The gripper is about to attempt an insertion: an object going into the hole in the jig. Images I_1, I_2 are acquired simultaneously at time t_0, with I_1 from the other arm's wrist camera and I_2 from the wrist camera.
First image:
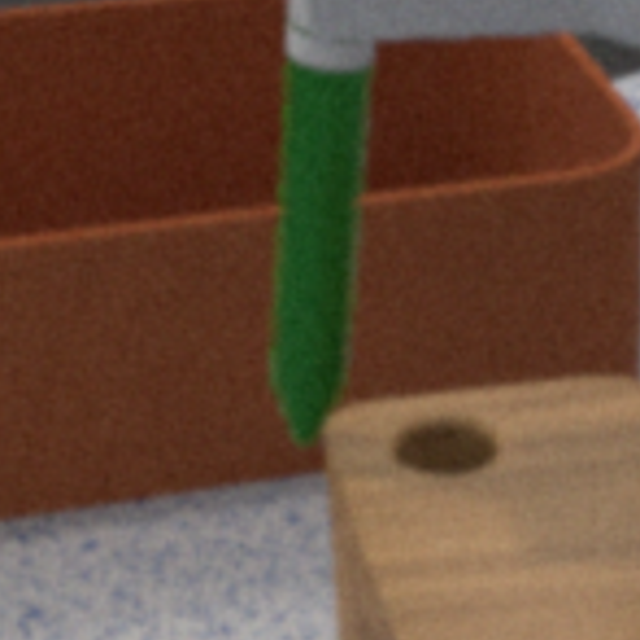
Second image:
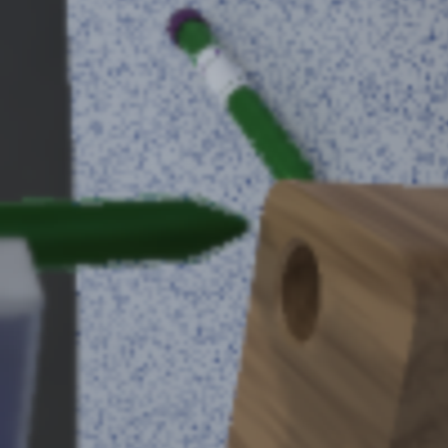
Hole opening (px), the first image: (446, 445)
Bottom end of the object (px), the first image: (304, 443)
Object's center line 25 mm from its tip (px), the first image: (316, 261)
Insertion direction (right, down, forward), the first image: [-0.02, 0.78, 0.63]
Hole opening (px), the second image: (296, 292)
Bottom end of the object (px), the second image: (249, 226)
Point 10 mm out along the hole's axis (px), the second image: (227, 292)
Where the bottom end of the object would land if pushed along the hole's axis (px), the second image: (251, 226)
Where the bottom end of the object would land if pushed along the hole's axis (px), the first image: (304, 445)
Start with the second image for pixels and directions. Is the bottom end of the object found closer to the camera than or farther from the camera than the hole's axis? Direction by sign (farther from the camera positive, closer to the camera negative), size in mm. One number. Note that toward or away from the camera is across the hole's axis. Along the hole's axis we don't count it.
15.6
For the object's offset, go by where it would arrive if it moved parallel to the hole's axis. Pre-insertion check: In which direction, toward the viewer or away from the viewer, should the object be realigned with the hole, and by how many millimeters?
Toward the viewer, 15.6 mm
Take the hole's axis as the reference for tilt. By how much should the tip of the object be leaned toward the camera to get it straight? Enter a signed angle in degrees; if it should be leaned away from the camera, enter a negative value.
6°
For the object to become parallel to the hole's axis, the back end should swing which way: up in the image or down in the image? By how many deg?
4° up
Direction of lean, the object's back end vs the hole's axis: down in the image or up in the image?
Down
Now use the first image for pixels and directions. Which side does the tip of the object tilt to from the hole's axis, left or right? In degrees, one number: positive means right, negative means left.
-7
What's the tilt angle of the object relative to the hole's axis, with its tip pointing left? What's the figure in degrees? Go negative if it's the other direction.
7
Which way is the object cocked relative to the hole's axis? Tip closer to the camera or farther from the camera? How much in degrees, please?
1° farther
